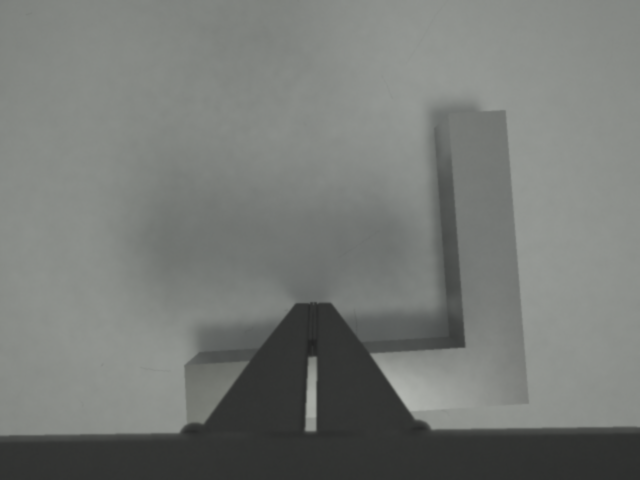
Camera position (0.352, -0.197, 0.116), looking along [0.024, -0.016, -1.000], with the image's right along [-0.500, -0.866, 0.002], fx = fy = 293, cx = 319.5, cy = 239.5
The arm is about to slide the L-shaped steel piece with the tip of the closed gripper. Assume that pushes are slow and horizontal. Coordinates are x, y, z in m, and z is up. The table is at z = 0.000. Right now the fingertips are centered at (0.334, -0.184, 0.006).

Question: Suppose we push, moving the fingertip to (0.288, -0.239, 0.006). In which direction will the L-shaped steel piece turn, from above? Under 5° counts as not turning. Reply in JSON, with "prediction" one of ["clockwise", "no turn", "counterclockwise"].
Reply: {"prediction": "no turn"}
